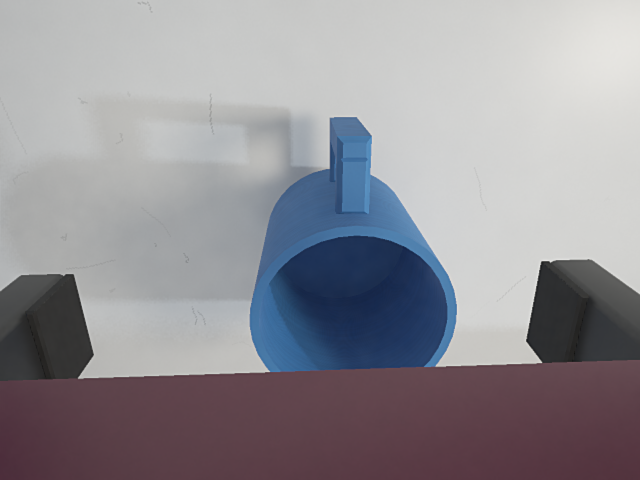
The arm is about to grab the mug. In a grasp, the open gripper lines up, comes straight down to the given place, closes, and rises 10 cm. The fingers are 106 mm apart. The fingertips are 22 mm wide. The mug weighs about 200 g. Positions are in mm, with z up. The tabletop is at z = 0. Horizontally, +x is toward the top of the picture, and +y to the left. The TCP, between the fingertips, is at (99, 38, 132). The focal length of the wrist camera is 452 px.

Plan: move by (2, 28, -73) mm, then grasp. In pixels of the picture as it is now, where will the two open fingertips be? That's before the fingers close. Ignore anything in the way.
(96, 210) and (374, 203)

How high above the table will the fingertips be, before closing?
59 mm

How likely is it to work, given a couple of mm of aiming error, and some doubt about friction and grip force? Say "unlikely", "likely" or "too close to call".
unlikely
